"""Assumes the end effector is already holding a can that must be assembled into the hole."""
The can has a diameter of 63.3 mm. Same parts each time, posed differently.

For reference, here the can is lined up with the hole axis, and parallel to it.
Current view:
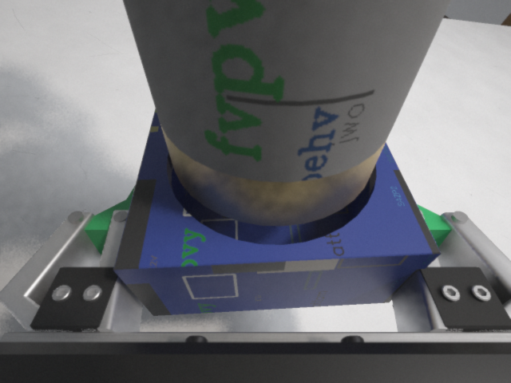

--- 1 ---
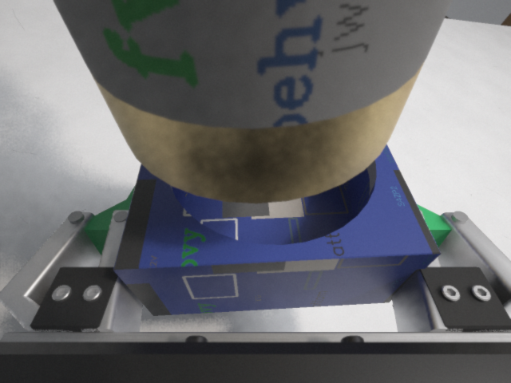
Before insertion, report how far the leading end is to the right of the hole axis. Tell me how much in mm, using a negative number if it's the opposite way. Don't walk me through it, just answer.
-4.5

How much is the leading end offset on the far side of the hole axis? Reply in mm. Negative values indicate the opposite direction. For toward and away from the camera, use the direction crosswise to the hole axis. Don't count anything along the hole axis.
-9.5

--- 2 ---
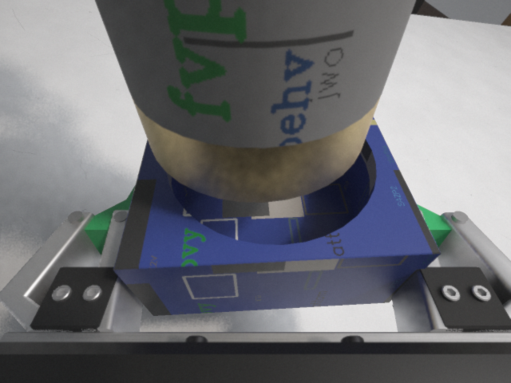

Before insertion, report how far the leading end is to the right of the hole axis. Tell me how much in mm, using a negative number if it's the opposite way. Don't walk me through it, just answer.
-5.1

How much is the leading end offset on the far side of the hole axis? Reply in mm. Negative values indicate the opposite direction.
0.8

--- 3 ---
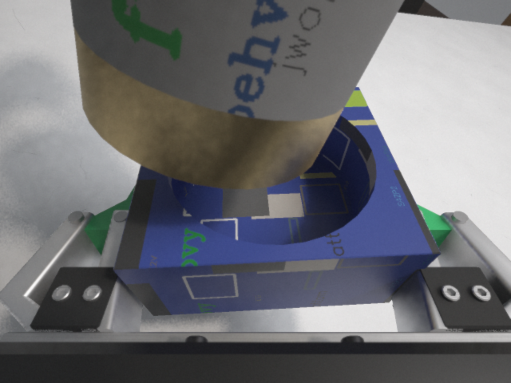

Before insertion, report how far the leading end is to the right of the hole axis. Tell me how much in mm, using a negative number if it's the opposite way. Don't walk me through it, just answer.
-17.7

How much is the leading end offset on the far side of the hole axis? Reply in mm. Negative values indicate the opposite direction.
-1.8

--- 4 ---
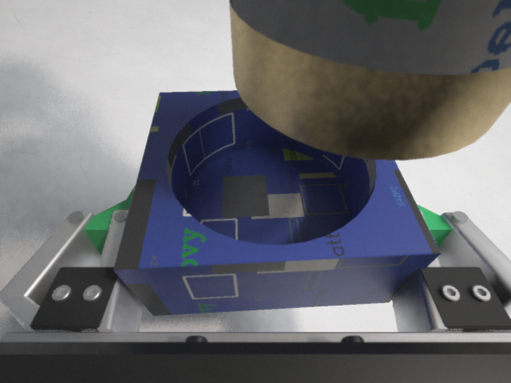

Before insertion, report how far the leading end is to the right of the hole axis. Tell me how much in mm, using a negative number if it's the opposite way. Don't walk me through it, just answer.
20.5

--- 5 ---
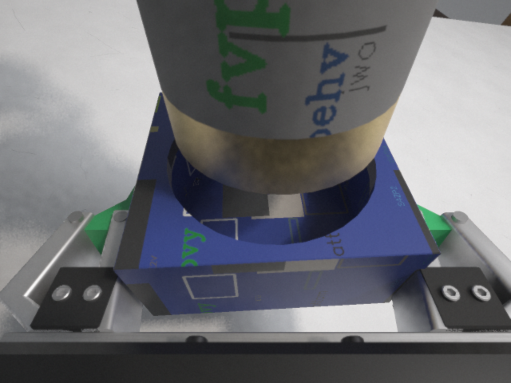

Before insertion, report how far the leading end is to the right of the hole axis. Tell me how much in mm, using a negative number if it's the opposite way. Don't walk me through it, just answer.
1.0

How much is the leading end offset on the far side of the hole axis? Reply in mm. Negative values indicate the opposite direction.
4.0

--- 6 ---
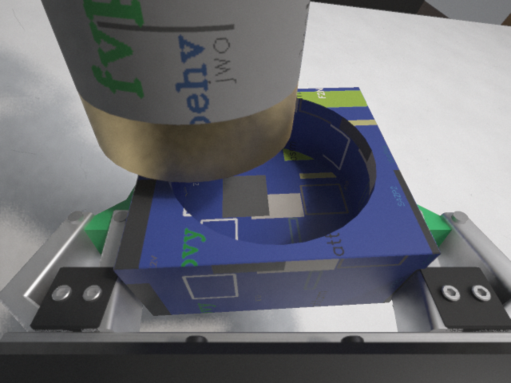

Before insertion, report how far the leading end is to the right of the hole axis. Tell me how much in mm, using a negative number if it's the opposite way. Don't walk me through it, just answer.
-23.7

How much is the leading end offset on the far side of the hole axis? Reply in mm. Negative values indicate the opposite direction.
11.6
